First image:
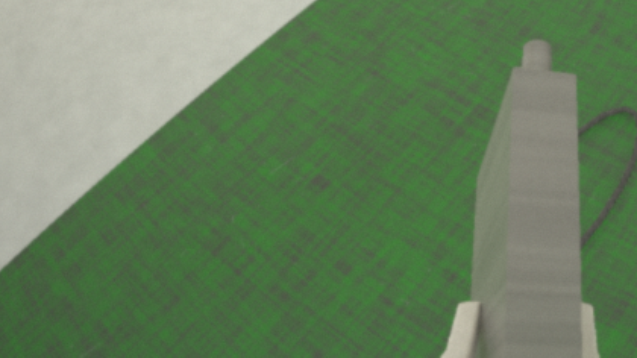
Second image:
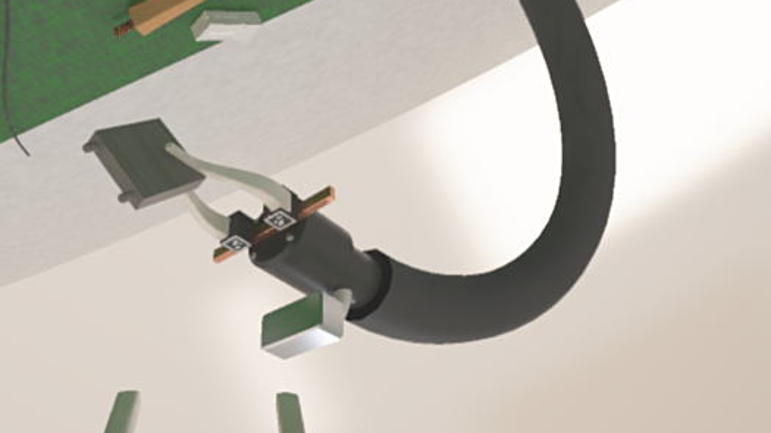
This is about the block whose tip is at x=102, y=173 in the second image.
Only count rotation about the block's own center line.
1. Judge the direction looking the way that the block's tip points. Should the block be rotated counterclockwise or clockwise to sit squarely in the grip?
counterclockwise
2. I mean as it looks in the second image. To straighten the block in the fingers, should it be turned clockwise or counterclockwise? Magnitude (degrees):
13 deg clockwise
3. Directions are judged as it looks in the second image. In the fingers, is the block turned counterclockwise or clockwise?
counterclockwise
